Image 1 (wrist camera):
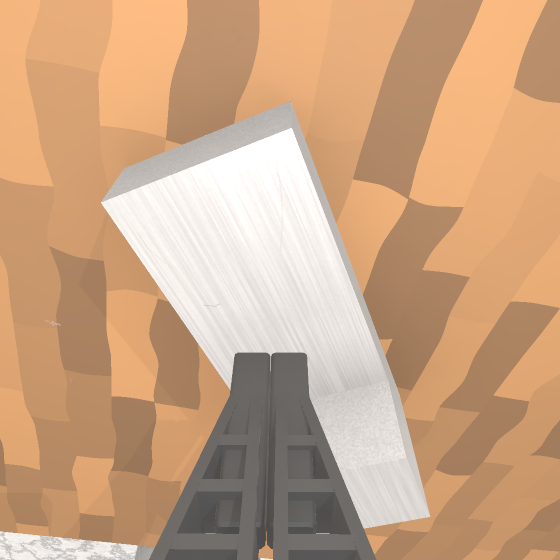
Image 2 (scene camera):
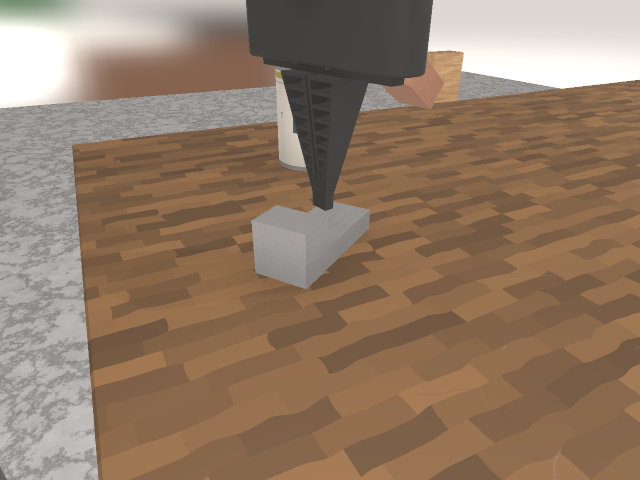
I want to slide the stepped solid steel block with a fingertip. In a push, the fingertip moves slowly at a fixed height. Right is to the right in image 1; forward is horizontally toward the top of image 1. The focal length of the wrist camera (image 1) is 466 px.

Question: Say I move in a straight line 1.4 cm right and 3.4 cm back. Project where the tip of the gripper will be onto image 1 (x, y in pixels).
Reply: [324, 455]

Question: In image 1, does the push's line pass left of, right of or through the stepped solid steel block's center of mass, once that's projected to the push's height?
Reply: Through it

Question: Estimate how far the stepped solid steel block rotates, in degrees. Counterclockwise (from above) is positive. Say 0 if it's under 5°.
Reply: 0

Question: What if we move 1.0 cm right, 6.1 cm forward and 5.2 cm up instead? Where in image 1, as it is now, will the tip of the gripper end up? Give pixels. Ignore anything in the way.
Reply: [433, 289]

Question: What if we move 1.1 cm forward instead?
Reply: [270, 328]

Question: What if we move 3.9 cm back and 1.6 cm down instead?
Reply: [273, 415]
